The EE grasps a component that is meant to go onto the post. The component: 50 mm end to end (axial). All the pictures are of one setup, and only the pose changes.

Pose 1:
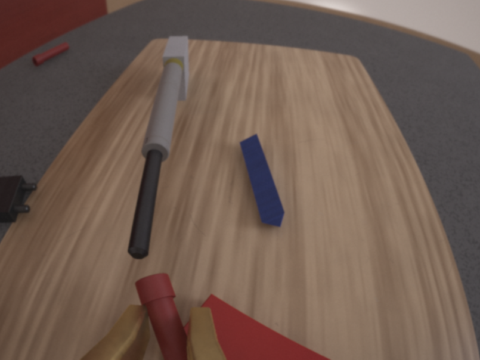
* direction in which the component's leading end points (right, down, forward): [-0.36, -0.77, 0.53]

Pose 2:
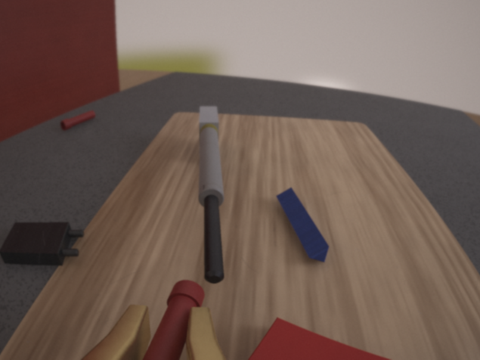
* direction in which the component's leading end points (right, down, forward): [0.16, -0.20, 0.97]

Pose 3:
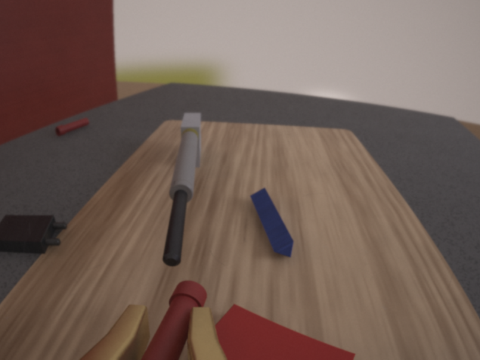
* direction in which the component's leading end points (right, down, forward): [0.19, -0.18, 0.96]

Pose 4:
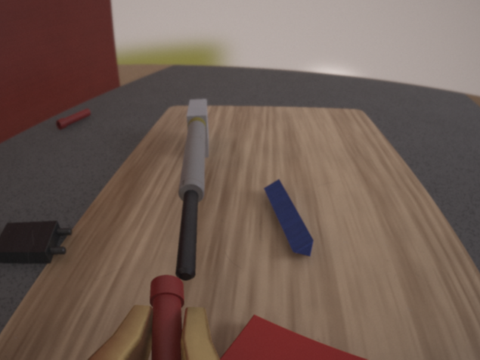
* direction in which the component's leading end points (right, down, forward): [-0.12, -0.42, 0.90]

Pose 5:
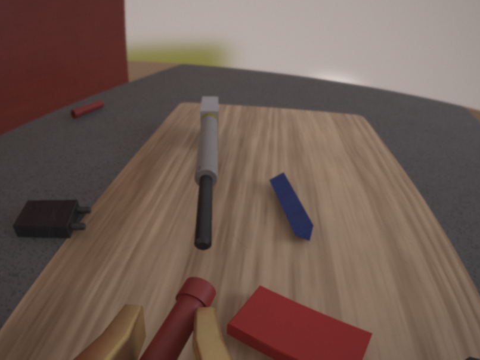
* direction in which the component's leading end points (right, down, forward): [0.36, -0.40, 0.84]

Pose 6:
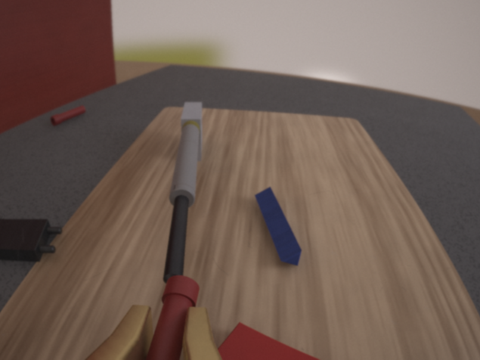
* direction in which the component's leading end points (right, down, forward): [0.12, -0.42, 0.90]

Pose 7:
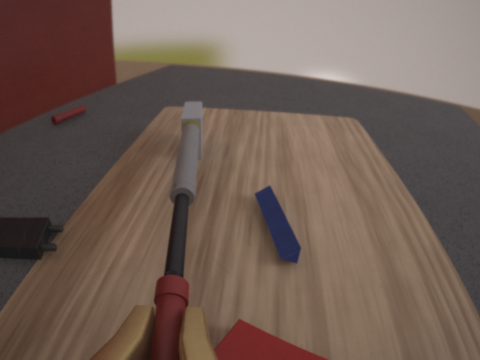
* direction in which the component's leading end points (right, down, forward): [-0.03, -0.43, 0.90]

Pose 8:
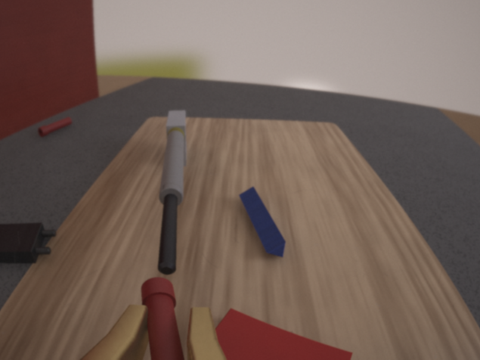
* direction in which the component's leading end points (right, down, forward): [-0.24, -0.29, 0.92]
